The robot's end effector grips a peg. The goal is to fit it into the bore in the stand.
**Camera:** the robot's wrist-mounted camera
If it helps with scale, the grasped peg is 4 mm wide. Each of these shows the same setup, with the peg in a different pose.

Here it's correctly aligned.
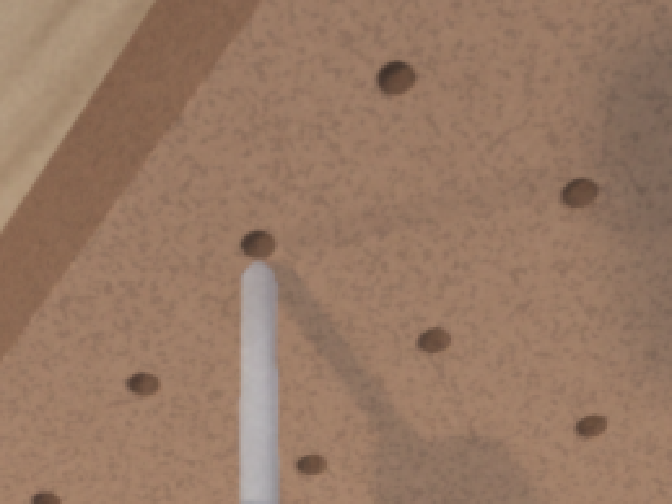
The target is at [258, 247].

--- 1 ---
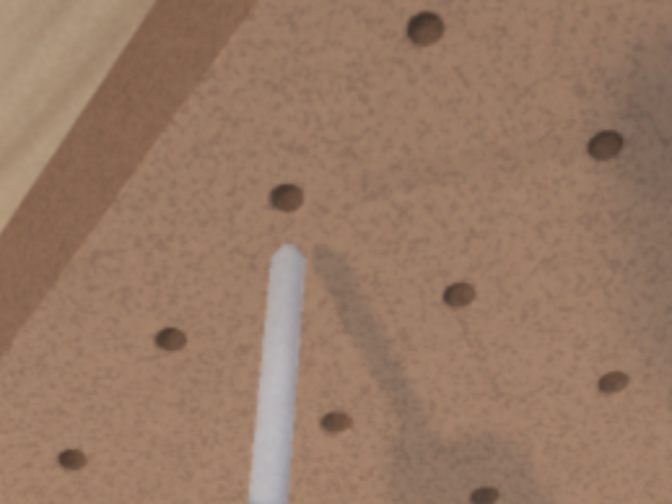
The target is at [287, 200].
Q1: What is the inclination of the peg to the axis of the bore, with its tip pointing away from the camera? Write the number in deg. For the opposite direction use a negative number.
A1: -3
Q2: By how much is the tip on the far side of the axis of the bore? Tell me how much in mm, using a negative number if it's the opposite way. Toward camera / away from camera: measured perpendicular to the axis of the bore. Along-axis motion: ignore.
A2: 0
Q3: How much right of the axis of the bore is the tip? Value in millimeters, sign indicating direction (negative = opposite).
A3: 0
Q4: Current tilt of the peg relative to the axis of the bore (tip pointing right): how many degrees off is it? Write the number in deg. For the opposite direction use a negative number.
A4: 4
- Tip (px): [289, 249]
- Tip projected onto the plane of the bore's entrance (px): [287, 200]

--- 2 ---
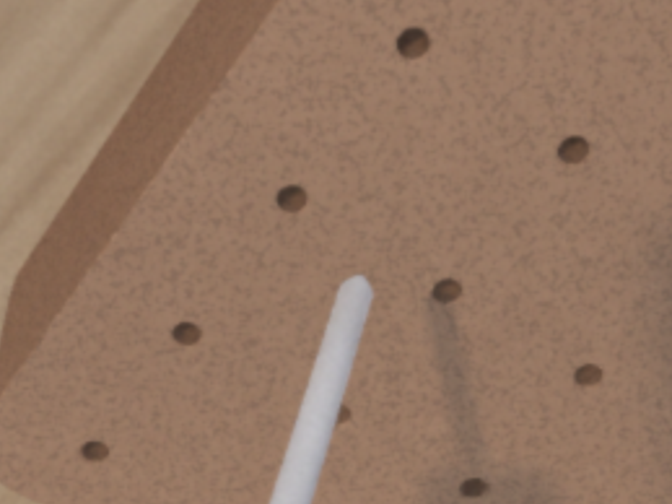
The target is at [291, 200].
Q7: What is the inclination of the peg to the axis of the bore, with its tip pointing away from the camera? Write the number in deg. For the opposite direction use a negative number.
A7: -2
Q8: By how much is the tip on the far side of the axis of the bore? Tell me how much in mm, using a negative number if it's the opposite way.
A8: -6
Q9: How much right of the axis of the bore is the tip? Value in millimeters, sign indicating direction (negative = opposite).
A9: 8
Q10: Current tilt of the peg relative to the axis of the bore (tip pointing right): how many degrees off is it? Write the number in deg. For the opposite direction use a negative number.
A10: 14
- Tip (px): [359, 280]
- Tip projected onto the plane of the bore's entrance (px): [347, 159]

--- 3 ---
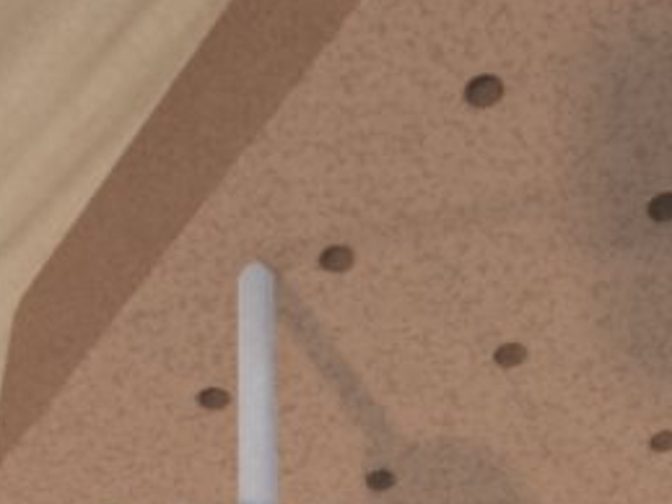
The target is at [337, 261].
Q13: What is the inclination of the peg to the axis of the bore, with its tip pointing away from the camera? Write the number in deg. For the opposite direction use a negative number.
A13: 0
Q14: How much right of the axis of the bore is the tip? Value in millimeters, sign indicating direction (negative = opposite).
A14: -10
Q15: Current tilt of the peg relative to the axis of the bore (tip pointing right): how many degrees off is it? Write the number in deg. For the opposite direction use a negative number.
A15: 0
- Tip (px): [255, 266]
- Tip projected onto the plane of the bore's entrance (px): [256, 262]

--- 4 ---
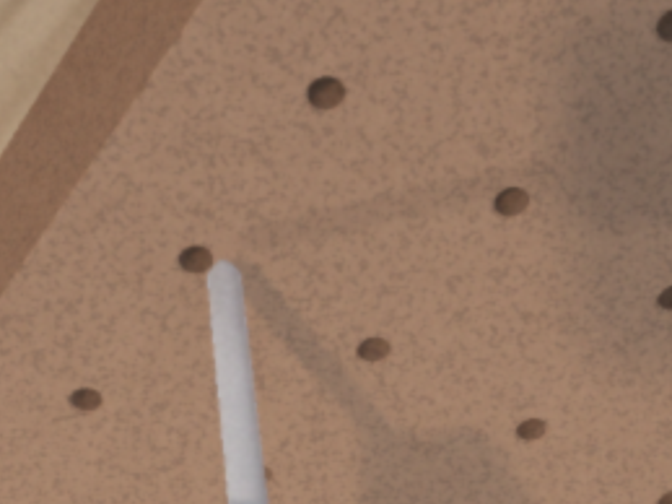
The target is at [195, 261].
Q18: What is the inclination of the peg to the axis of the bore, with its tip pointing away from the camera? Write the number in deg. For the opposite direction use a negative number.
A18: 0
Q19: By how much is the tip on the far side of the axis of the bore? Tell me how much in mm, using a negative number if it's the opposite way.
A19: -2
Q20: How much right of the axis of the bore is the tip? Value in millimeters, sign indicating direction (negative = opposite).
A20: 3
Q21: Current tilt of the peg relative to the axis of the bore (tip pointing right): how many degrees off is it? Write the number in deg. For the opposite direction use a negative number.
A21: -3
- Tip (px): [222, 265]
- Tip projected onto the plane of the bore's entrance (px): [222, 246]

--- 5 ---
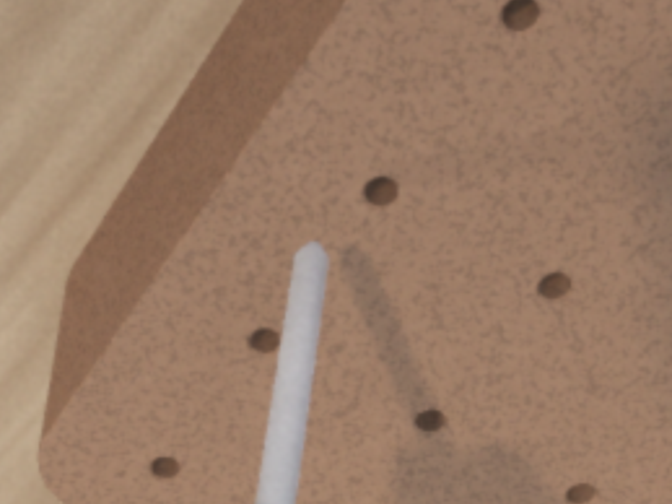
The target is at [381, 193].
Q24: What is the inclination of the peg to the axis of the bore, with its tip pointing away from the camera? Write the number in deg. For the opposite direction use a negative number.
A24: -5
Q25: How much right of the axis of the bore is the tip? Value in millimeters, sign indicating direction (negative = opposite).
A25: -9
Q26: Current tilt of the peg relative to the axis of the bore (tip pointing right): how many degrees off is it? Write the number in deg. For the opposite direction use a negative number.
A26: 8
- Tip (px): [313, 246]
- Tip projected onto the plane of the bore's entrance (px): [311, 196]

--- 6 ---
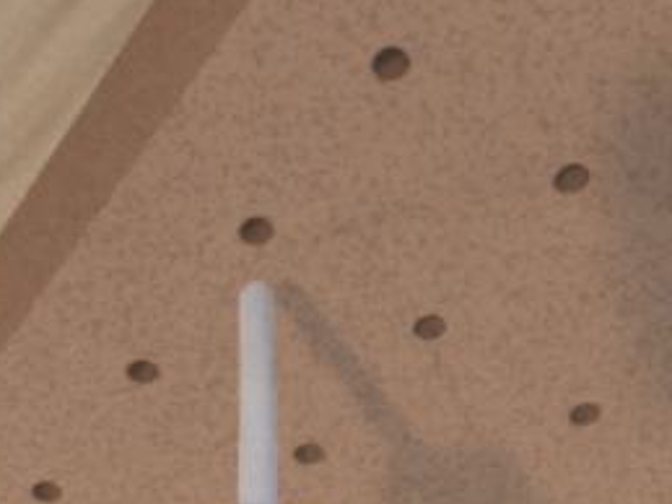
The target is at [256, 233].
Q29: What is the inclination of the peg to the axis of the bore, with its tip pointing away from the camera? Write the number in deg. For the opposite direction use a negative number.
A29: 2
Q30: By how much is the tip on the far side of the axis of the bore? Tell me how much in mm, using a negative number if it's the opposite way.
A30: 2
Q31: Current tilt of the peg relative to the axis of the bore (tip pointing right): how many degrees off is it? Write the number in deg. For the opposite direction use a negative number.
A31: 0
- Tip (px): [256, 286]
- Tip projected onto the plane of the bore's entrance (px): [256, 249]

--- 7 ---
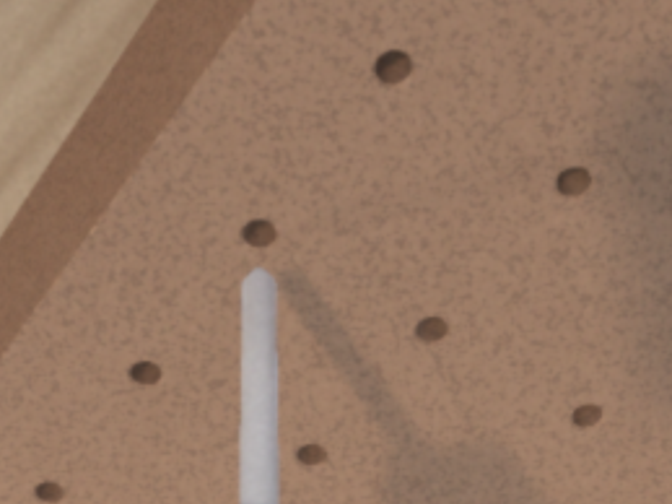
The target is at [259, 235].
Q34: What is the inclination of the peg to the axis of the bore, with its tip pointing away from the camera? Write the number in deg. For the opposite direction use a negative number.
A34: 0
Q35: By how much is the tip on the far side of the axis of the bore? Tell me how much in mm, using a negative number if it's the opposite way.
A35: 0
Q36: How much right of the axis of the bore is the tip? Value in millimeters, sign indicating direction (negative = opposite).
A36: 0
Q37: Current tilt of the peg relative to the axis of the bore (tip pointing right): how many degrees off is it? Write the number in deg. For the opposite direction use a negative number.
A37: 0
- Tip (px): [259, 273]
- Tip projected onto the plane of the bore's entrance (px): [259, 235]
